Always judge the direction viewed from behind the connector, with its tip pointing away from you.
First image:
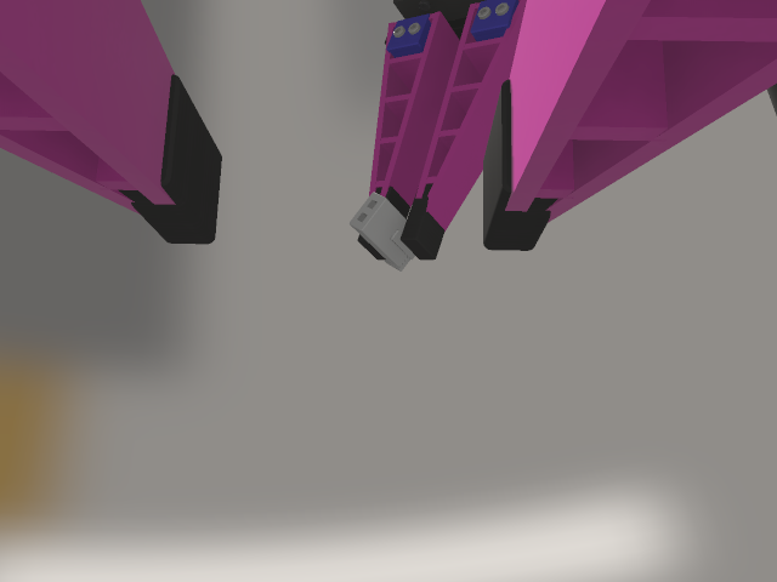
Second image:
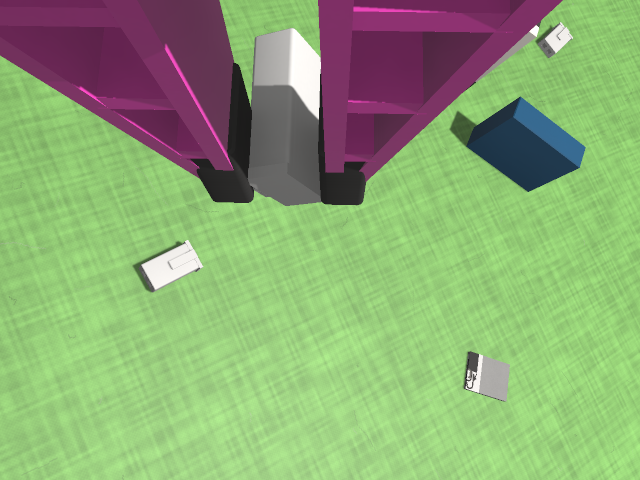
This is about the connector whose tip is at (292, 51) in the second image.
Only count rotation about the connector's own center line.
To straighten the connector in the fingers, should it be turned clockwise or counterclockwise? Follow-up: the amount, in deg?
24° clockwise
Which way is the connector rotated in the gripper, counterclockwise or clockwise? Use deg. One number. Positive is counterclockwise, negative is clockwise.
24
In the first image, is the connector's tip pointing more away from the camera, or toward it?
Toward
